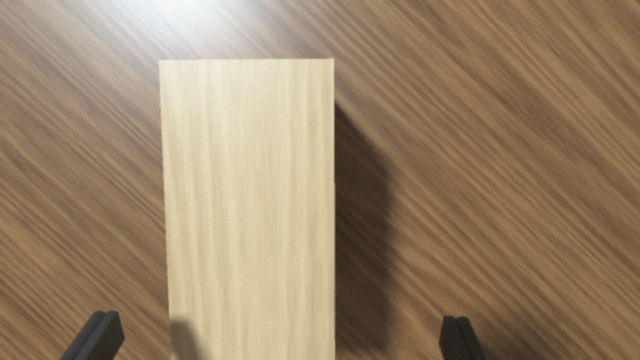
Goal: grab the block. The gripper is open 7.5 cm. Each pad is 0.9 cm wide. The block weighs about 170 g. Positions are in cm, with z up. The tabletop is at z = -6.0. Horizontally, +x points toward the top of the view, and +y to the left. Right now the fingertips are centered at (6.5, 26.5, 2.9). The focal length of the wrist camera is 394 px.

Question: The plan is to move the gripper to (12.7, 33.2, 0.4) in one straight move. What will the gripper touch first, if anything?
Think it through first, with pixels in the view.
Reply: Path of the gripper's tip: (281, 326) to (52, 77)
Height above the table: 8.9 cm to 6.4 cm
After 6.7 cm, a finger hits the block at (257, 157).
Answer: The block
